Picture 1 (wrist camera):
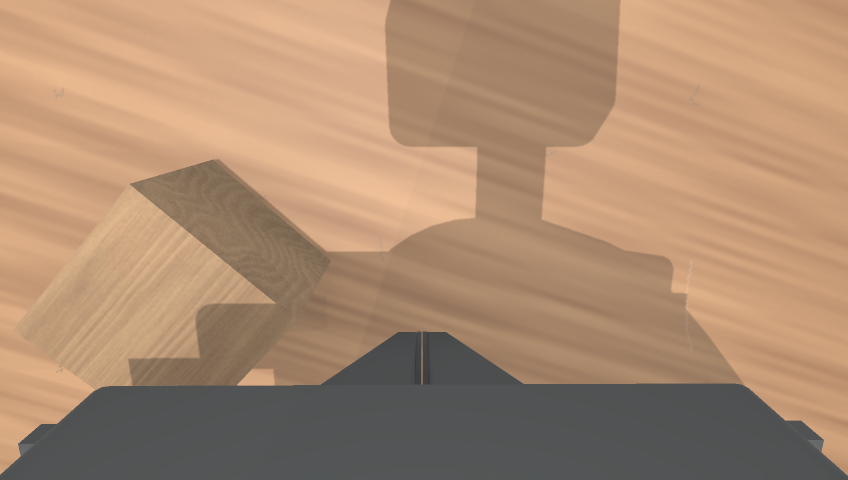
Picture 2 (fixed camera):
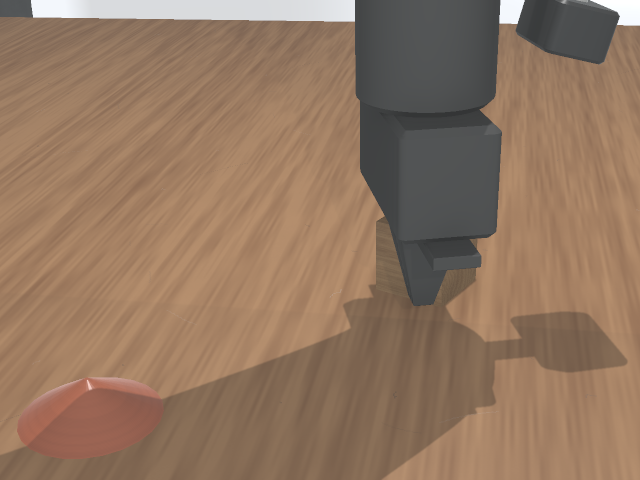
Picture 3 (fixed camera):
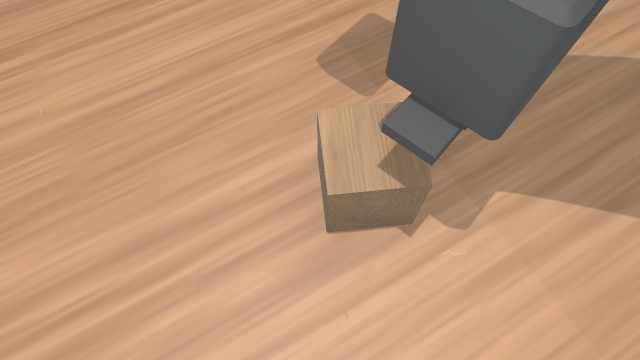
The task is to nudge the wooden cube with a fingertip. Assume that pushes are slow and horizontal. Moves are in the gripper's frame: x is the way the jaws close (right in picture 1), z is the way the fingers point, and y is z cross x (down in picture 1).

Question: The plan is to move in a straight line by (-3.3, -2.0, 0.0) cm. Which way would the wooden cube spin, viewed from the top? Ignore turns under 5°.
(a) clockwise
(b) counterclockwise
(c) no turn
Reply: b

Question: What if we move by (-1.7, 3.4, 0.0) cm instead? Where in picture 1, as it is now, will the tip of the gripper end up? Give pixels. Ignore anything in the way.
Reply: (359, 467)

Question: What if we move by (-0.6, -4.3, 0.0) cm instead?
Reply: (394, 175)
